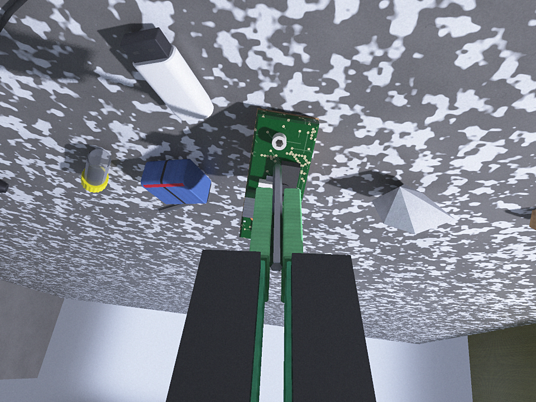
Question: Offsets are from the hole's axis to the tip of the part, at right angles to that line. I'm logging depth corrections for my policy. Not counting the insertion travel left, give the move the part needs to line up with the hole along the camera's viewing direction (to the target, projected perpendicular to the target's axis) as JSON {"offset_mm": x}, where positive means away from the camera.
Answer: {"offset_mm": -4}
